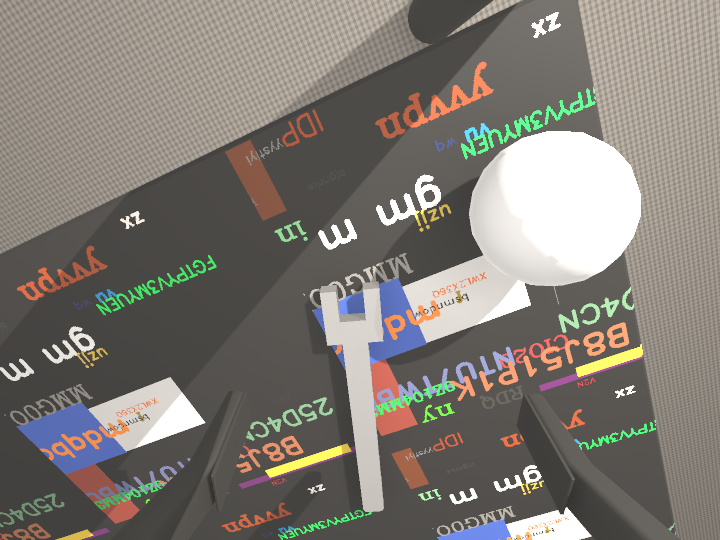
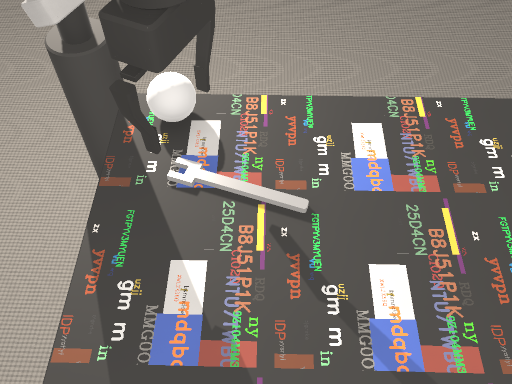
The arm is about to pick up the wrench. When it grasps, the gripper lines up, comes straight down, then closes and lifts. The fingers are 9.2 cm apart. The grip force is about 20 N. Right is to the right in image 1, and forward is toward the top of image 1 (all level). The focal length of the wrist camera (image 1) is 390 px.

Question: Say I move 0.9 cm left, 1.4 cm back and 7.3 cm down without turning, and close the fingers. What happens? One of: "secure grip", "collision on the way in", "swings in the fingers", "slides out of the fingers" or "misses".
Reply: secure grip

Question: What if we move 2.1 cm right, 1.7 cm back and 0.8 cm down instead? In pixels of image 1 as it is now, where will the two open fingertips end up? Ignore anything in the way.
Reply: [314, 426] and [559, 429]

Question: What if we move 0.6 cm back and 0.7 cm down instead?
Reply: [256, 406] and [509, 409]
